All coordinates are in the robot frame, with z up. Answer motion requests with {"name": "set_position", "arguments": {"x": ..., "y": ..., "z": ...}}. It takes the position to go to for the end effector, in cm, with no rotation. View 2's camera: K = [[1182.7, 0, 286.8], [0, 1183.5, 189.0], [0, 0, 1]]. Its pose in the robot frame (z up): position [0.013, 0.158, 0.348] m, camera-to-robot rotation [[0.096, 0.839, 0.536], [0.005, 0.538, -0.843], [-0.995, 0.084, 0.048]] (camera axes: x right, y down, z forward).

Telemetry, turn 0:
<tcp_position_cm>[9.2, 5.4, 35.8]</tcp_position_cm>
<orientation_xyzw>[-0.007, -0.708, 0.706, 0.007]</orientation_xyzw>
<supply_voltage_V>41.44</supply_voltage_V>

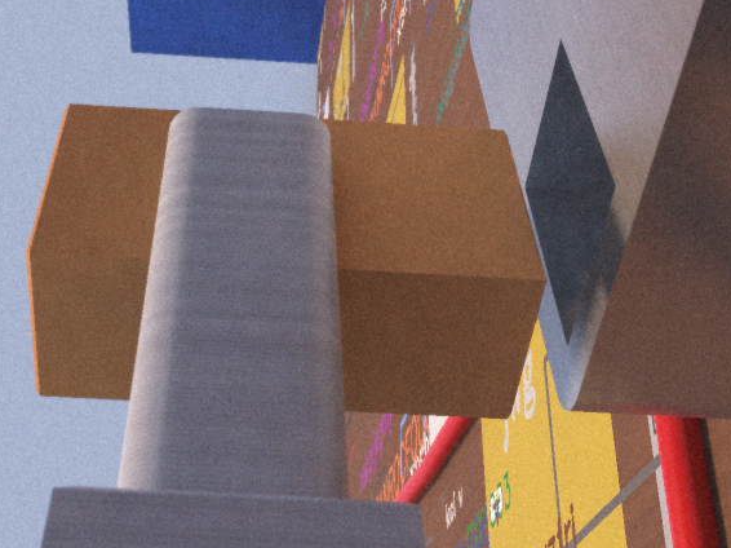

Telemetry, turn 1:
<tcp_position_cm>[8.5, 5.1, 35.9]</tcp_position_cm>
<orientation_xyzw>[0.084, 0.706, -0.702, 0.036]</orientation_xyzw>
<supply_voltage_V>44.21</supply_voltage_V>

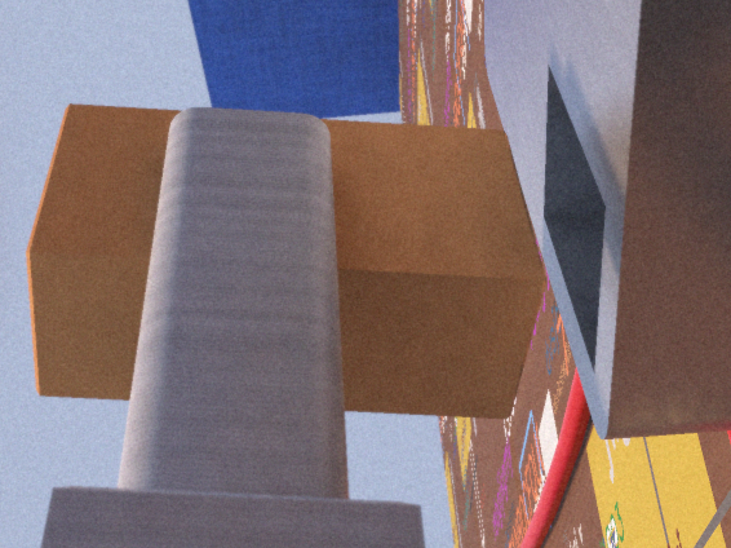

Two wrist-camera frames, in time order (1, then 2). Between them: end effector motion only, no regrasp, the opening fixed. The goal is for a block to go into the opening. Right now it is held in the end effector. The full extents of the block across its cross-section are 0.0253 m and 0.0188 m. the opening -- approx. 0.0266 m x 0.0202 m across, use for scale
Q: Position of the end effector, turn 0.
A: [9.2, 5.4, 35.8]
